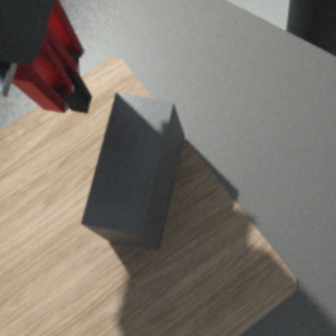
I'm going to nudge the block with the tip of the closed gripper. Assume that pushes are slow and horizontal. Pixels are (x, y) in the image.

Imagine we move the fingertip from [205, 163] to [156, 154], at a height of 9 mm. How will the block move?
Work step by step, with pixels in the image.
In the image, it goes mostly left.
The center of mass is at [138, 175]. Projected to the push's height, it's at [145, 184].
The push's line passes above the center of mass.
Pushing left, above the center of mass, turns it counterclockwise.
Answer: It slides, and turns counterclockwise by about 15° (seen from above).
